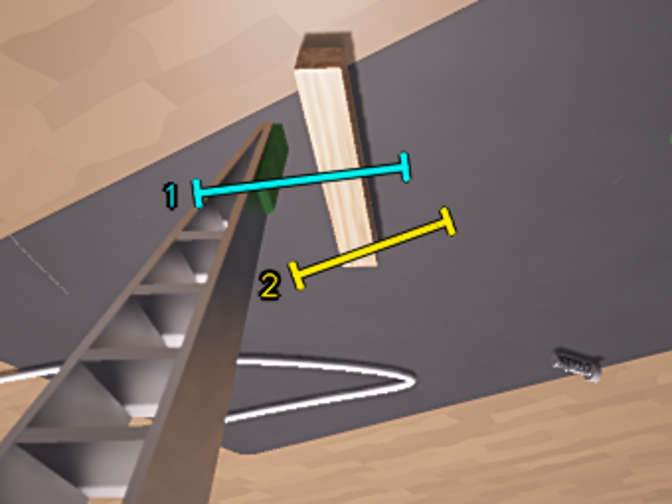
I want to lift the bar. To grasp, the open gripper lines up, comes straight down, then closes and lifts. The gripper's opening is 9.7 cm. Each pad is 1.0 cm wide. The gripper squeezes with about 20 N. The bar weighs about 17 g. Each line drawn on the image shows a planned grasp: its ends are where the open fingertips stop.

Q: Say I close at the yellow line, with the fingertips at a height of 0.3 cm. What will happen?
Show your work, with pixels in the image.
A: Open fingertips: (296, 275) and (447, 221)
Way in: clear.
The fingers overlap it by 1.0 cm from their tips.
They meet a corner or a slope.
That's too steep for friction to hold.
Answer: It slips out as the fingers close.
